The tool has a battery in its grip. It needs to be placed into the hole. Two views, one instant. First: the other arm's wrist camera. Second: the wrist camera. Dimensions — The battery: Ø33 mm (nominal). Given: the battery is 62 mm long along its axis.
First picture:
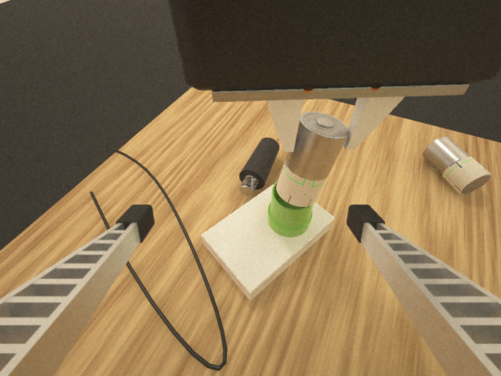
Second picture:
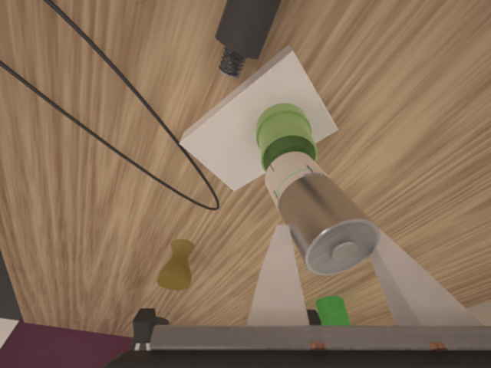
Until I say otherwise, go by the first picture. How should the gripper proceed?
Swing the battery's tail end 8° to the left and 11° toward the viewer, pivoting on its tip. Shift the battery 2.0 mm to the left and 6.1 mm away from the viewer. Then slide it straight in.
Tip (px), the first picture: [296, 191]
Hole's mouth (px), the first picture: [293, 192]
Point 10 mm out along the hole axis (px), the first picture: [295, 184]
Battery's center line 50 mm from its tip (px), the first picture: [318, 138]
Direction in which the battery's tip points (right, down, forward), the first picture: [-0.18, 0.73, 0.66]
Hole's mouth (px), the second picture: [289, 158]
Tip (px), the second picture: [289, 175]
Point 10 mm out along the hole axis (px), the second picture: [291, 168]
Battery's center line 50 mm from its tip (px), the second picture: [329, 231]
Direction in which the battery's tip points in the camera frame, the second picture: [-0.19, -0.54, 0.82]
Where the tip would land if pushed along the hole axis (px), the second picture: [288, 166]
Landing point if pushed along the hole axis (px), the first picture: [295, 198]
